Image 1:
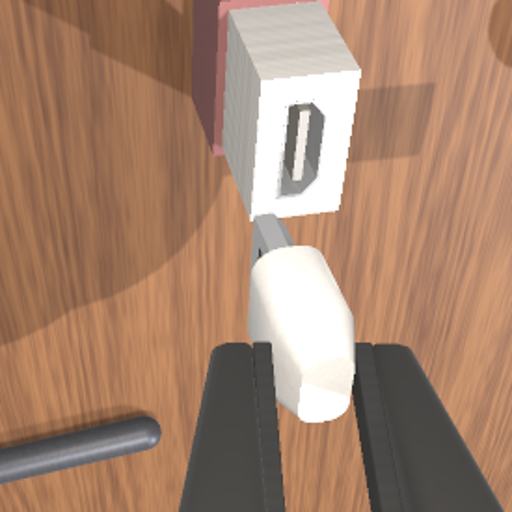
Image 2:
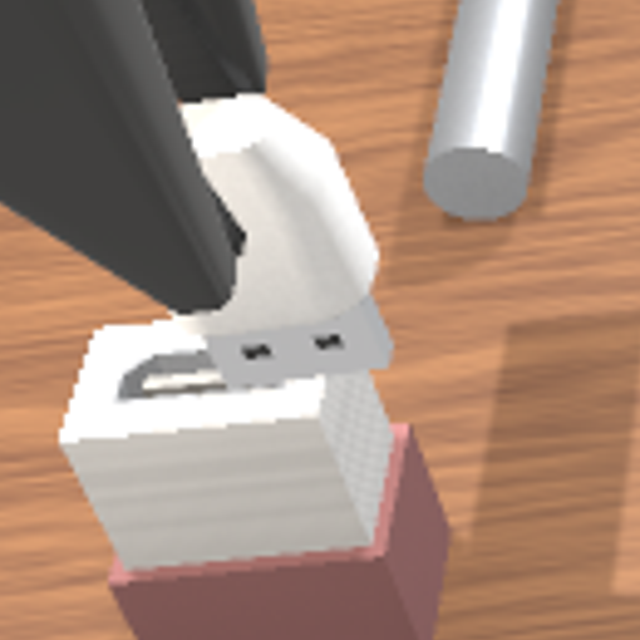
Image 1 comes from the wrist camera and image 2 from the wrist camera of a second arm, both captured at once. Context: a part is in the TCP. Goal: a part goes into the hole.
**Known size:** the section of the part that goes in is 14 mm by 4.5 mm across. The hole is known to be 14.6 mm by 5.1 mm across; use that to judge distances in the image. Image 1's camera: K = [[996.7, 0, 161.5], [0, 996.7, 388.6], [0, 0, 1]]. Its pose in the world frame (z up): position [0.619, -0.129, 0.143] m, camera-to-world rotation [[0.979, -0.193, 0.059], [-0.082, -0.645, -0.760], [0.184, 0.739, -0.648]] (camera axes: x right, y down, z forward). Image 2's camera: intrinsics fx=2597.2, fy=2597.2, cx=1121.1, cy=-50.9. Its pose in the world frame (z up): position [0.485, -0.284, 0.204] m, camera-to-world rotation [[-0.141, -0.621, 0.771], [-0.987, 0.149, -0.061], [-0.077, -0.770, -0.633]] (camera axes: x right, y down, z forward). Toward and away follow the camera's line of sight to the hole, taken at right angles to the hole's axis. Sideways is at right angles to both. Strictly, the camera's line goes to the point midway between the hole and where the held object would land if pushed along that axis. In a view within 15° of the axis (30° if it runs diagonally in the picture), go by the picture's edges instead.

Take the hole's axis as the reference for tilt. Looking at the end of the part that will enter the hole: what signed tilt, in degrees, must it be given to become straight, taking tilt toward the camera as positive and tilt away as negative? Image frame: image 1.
3°
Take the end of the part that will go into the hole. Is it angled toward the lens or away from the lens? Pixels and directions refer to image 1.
Away from the lens
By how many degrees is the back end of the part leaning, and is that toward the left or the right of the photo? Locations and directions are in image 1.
2°, toward the right.
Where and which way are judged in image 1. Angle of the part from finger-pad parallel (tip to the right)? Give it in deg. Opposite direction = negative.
-12
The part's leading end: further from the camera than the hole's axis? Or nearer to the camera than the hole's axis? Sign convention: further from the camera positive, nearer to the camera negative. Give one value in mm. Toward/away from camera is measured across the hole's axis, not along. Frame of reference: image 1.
9
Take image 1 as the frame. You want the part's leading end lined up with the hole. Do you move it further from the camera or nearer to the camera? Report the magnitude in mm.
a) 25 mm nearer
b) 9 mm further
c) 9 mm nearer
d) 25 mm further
c
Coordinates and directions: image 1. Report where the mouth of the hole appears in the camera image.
[302, 150]
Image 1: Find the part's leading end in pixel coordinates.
[266, 253]
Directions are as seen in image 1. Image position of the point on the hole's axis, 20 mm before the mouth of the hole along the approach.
[347, 245]
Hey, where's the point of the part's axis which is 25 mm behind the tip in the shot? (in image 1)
[319, 376]
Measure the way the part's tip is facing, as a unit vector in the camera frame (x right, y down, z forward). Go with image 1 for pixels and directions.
[-0.19, -0.70, 0.69]
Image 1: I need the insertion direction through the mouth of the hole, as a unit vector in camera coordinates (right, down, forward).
[-0.18, -0.74, 0.65]
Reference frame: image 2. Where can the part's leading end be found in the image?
[313, 361]
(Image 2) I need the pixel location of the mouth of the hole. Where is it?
[203, 371]
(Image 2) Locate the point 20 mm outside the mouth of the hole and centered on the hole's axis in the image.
[132, 212]
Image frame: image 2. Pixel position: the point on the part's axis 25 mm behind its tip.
[212, 151]
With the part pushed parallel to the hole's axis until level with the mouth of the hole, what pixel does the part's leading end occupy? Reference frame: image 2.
[332, 405]
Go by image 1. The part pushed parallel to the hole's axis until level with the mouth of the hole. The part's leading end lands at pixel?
[256, 226]
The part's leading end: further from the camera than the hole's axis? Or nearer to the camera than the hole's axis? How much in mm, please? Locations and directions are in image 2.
Nearer, 11 mm
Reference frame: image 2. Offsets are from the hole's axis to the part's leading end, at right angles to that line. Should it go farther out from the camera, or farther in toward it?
Farther out from the camera, 11 mm.
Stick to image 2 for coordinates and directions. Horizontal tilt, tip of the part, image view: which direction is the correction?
Left
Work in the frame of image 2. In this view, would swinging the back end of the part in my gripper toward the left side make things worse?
Yes
